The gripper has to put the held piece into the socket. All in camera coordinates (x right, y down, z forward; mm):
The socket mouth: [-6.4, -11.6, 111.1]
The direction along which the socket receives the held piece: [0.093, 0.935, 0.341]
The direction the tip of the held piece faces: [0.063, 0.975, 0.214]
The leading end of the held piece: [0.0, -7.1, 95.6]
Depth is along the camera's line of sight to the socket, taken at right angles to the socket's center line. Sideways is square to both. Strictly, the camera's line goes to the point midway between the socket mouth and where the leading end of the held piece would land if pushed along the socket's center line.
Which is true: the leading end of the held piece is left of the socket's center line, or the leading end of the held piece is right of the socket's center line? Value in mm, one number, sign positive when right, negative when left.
+5.6

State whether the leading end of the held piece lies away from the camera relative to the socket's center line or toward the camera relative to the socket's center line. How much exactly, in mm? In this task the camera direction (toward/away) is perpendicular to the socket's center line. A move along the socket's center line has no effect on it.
Toward, 16.5 mm

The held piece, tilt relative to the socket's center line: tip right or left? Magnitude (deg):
Left, 2°

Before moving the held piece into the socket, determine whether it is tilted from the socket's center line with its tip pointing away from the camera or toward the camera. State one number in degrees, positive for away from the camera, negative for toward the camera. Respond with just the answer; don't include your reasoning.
-8
